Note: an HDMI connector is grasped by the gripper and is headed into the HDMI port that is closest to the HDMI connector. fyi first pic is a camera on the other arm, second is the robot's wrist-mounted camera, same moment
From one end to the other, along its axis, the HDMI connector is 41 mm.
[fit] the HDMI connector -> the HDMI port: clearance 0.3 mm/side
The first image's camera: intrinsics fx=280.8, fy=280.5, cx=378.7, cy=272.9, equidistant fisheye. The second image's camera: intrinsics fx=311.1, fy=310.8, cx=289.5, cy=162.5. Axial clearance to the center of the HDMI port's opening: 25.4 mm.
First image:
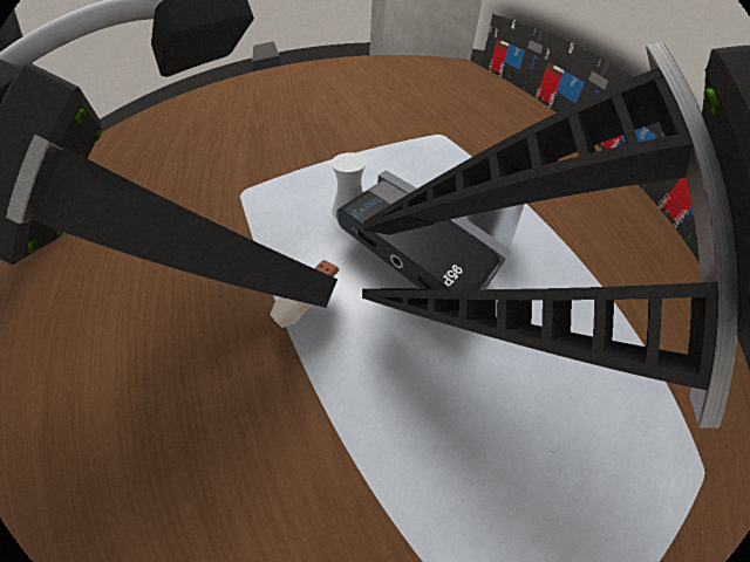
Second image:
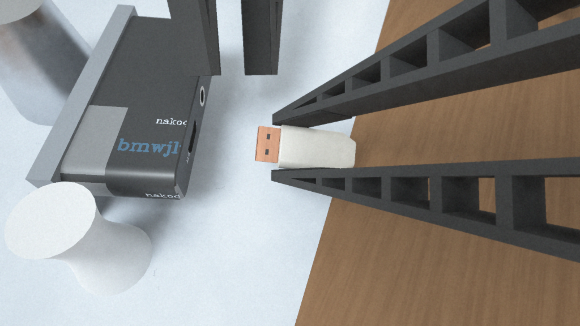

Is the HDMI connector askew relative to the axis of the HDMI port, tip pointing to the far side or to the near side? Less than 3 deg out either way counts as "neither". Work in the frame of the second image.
near side
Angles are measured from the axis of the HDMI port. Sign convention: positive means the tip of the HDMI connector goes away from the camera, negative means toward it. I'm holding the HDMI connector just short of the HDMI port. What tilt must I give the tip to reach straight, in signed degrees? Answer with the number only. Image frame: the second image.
8
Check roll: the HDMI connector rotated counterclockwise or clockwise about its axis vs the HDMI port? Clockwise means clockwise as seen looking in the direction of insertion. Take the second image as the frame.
counterclockwise
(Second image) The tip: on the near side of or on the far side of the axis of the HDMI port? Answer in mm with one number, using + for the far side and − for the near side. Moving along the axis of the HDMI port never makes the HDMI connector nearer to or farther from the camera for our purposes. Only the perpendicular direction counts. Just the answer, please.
0.4
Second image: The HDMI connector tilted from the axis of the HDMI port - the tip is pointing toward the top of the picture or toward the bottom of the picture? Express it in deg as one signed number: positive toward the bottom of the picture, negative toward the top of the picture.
-3
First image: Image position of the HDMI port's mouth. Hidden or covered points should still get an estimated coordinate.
(366, 238)
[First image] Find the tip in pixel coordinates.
(332, 265)
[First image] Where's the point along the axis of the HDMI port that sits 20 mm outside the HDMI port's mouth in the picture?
(340, 259)
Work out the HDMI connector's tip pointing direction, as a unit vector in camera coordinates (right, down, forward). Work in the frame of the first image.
[0.66, -0.68, 0.32]
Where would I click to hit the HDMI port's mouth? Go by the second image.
(192, 137)
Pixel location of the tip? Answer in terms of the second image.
(256, 143)
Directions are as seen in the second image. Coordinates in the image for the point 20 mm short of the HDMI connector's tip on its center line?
(304, 149)
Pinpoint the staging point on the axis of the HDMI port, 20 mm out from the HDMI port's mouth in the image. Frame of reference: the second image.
(243, 140)
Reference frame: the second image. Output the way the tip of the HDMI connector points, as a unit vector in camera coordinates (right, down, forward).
[-0.98, -0.10, -0.18]
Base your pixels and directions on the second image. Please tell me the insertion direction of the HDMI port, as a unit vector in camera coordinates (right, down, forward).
[-1.00, -0.06, -0.05]
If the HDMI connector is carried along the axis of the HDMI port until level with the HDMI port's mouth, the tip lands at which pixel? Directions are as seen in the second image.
(192, 140)
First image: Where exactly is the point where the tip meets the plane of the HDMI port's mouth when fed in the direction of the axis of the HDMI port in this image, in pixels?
(365, 239)
